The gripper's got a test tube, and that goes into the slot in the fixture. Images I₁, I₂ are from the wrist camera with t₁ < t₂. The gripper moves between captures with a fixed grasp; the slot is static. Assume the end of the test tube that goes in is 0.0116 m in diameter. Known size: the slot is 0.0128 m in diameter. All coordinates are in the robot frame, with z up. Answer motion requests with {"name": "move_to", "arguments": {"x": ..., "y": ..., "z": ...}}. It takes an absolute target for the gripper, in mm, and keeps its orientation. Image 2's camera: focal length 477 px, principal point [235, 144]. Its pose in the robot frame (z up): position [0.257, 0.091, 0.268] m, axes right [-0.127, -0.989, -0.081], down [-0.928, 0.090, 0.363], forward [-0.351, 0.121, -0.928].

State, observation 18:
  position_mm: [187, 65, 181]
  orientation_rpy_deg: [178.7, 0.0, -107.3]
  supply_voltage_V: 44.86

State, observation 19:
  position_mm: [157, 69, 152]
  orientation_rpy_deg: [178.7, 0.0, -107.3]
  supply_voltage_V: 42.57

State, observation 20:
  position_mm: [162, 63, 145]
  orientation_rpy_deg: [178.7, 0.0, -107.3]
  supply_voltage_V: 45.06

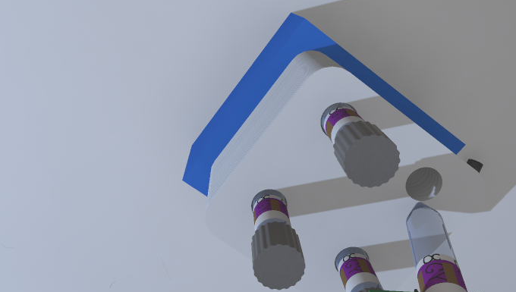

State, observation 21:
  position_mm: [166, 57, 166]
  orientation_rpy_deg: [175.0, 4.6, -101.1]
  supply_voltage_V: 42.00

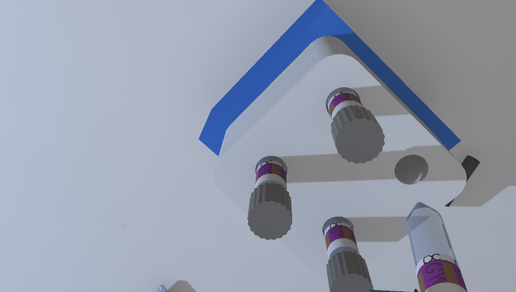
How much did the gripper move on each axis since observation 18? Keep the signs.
[-21, -8, -15]
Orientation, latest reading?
[175.0, 4.6, -101.1]
